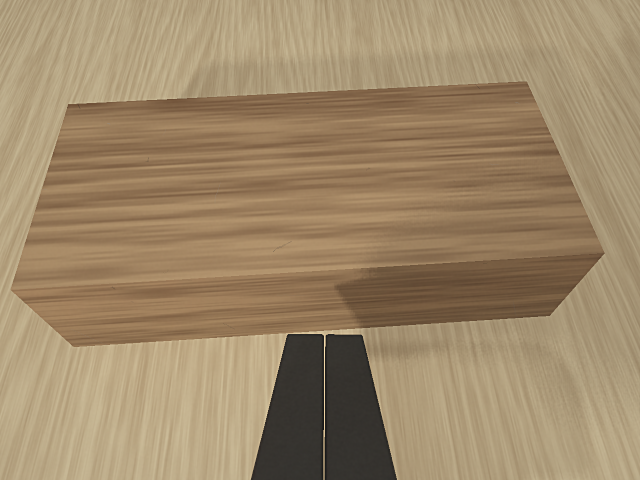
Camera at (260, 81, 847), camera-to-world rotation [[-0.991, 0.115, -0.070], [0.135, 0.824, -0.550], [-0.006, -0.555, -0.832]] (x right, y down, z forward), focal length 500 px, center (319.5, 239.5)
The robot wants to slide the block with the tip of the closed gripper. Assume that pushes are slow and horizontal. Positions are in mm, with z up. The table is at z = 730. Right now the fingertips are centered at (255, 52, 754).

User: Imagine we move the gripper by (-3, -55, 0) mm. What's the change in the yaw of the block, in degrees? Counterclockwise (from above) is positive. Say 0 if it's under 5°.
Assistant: 0

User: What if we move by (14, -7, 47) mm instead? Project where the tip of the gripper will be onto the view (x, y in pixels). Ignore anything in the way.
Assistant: (194, 222)

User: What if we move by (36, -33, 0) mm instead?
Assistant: (141, 260)
